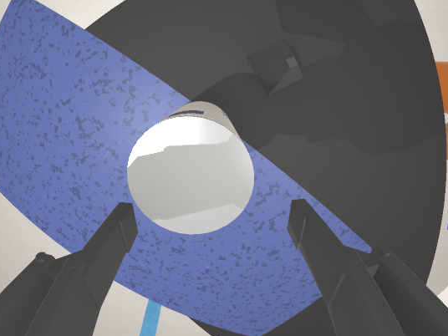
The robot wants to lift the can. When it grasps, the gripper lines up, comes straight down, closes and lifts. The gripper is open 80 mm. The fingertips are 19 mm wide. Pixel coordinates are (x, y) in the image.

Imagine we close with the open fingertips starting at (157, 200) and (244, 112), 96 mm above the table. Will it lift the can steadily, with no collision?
Yes.
